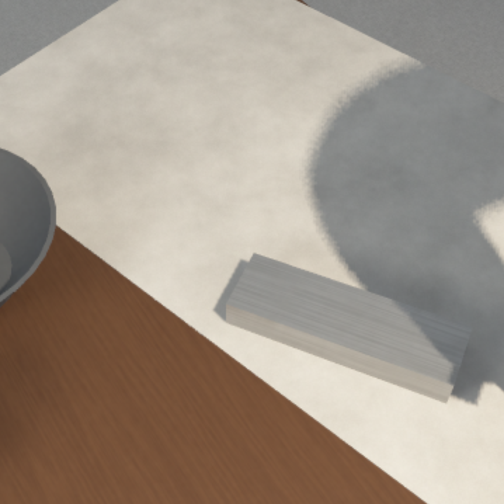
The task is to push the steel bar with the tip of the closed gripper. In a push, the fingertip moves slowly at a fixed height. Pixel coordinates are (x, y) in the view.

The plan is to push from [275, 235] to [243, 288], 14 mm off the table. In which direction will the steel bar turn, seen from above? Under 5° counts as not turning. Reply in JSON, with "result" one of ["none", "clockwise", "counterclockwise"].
{"result": "counterclockwise"}
